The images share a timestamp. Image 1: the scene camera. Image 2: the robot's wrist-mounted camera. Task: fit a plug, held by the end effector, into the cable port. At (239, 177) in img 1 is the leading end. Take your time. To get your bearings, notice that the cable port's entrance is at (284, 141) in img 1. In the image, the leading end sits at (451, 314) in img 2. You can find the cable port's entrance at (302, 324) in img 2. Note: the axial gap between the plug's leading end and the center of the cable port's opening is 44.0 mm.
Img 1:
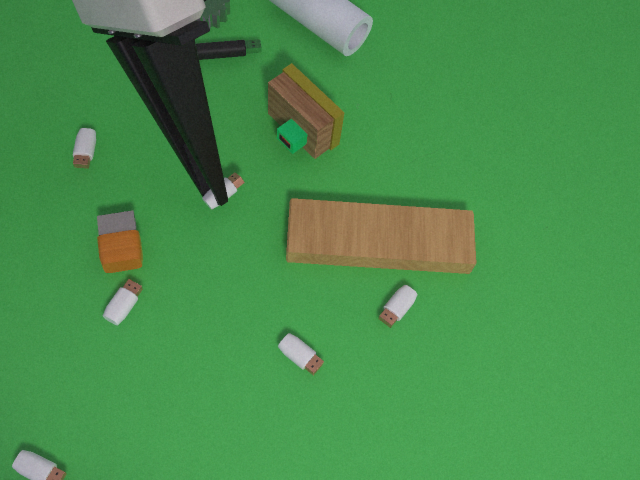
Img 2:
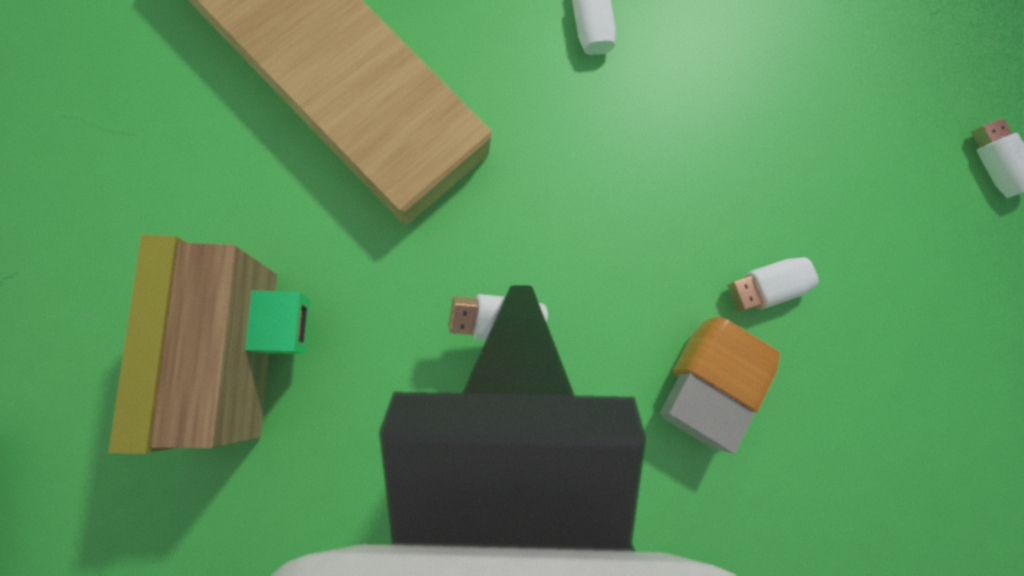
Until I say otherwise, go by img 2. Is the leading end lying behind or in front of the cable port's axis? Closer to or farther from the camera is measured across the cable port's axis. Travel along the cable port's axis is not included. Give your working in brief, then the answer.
Img 2: leading end at (451, 314), cable port at (302, 324)
Img 1: leading end at (239, 177), cable port at (284, 141)
Let g be the gap along the axis, d the offset away from img 2's camera, and s the offset downward in img 2
s ≈ -4.3 mm
In img 2 it looks 41.8 mm out along the axis: 0.97 g + 0.26 d = 41.8
In img 1 it looks 2.0 mm across the axis (down is positive): 0.54 d - 0.84 s = 2.0
Solving: g = 43.9 mm, d = -3.0 mm
Answer: in front
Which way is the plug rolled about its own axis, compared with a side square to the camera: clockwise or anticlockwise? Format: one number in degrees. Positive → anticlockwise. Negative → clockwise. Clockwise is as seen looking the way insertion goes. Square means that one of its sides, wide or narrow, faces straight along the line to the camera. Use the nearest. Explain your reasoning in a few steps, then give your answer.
Across its leading end, its midline runs from (448, 329) to (453, 299)
Square to the camera, that would run from (449, 331) to (452, 297)
So it's rolled about 28° anticlockwise
Answer: +28
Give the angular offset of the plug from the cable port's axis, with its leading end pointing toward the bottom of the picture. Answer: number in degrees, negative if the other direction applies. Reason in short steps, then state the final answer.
Leading end at (451, 314)
10 mm back along its center line: (483, 317)
If it were straight, that would be at (484, 315)
The difference has a component of 1.6 px toward the bottom of the picture
At about 3.29 px/mm, that's 1.6 / 3.29 = 0.5 mm
Its back end leans asin(0.5 / 10) = 3° that way, so its leading end points toward the top of the picture
Answer: -3
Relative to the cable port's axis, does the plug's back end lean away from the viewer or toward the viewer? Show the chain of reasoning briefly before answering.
If it were straight, the plug would be seen about 89° from end-on
It's seen about 99° from end-on
Its back end leans 99 - 89 = 10° away from the viewer, so its leading end points toward the viewer
Answer: away
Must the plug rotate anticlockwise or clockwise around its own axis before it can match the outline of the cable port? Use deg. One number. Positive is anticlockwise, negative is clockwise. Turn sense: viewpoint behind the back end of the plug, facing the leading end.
-36
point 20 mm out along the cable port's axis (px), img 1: (263, 156)
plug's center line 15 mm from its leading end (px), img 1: (222, 191)
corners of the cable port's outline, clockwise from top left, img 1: (279, 133), (290, 143), (289, 149), (279, 139)
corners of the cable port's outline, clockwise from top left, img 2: (301, 304), (307, 307), (303, 343), (298, 341)
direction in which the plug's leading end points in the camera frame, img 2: [-0.96, -0.10, -0.26]
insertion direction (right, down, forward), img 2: [-1.00, -0.04, -0.09]
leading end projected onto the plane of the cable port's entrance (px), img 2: (300, 309)
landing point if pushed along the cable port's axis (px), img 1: (288, 142)
